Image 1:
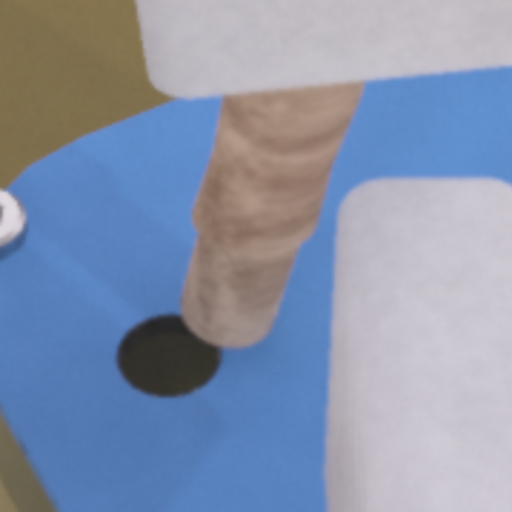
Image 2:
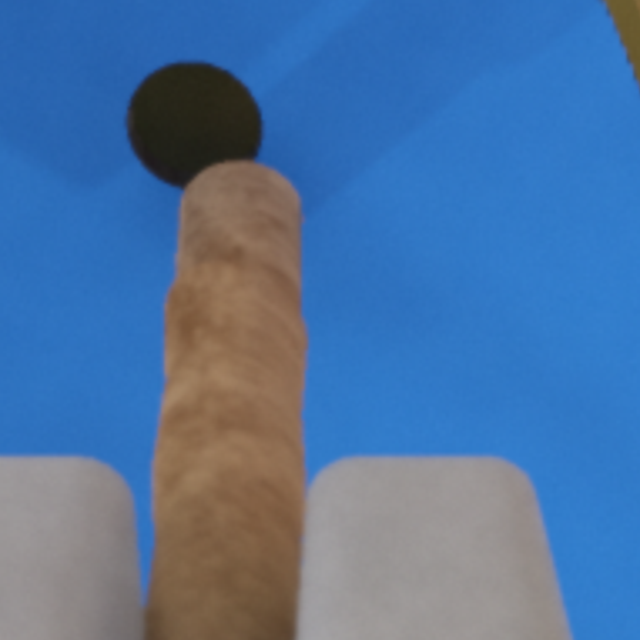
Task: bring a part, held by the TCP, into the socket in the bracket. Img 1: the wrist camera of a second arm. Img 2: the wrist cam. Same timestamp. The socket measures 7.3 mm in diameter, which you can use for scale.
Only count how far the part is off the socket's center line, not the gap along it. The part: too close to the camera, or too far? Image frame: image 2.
Too far

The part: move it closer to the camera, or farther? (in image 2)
Closer

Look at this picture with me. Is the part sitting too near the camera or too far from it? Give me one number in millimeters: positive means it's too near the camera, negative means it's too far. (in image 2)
-3.6 mm

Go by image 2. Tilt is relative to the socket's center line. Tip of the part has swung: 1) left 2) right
1

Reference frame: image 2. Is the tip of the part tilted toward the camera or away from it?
toward

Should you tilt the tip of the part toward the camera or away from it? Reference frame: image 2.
away

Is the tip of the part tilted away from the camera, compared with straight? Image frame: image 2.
No

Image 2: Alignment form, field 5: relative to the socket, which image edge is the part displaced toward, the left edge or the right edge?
Right edge

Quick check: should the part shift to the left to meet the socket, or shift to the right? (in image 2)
It should shift to the left.

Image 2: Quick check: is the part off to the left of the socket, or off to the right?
It's off to the right.
